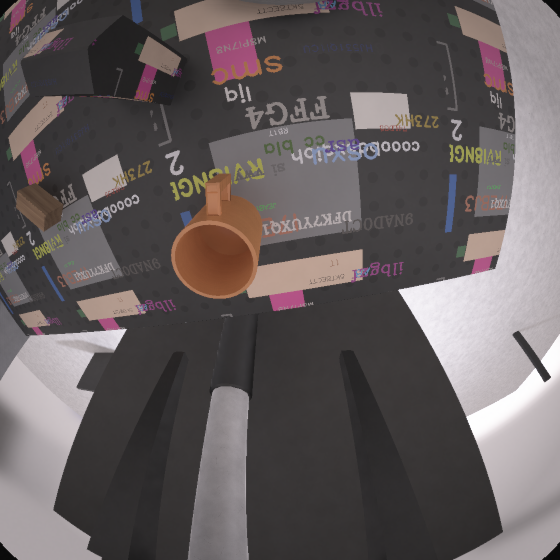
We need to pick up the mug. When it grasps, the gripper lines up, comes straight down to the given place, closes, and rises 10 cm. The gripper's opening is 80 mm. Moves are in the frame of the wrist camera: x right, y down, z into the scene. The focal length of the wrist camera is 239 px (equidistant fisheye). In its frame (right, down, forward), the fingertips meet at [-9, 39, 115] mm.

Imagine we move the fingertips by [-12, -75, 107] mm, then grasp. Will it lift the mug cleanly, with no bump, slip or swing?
Yes

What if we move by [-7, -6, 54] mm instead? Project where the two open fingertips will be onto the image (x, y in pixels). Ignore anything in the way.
[204, 326] and [313, 325]

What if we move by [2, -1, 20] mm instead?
[200, 344] and [334, 343]
